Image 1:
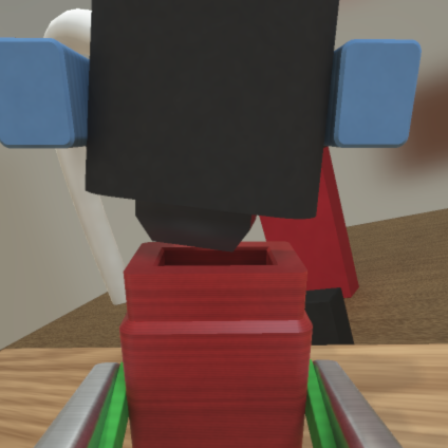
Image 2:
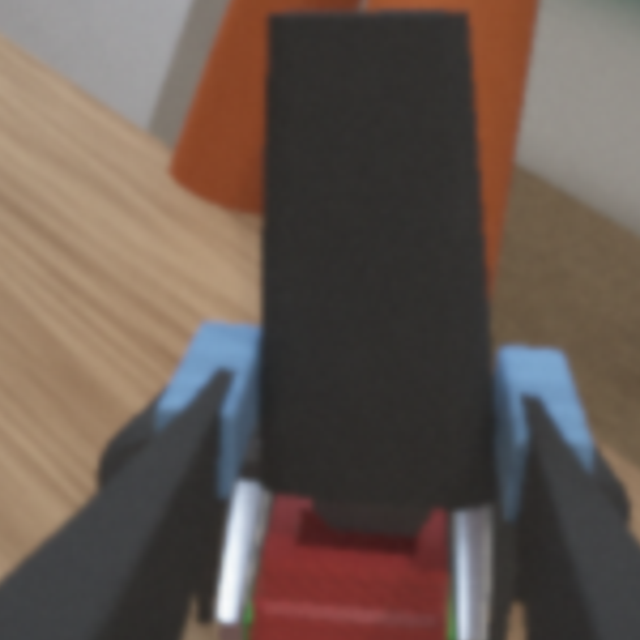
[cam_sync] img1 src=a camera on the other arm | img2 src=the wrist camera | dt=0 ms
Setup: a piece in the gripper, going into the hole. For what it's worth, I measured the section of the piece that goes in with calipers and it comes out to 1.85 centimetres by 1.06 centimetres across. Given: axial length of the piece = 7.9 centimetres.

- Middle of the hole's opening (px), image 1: (215, 255)
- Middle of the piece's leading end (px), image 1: (197, 241)
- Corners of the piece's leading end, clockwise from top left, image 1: (152, 241), (165, 231), (238, 241), (232, 252)
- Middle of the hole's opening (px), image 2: (357, 531)
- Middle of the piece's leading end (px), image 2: (378, 521)
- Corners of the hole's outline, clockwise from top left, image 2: (301, 509), (417, 519), (417, 554), (295, 544)
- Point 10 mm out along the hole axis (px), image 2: (362, 476)
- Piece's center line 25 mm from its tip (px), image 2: (375, 375)
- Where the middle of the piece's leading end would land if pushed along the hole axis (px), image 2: (377, 534)
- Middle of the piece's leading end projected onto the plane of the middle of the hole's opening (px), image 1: (197, 255)
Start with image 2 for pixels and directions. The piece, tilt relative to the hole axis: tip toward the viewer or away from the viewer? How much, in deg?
0°
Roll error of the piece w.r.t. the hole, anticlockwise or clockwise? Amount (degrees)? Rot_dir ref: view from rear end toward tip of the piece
Clockwise, 10°
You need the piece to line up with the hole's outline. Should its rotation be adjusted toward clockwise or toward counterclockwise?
It should be adjusted toward counterclockwise.
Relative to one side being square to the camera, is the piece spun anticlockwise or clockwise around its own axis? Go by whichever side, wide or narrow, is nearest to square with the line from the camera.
Clockwise
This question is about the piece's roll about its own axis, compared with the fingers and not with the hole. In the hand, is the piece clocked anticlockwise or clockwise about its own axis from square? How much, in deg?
Clockwise, 10°
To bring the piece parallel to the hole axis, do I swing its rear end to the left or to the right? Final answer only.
Right
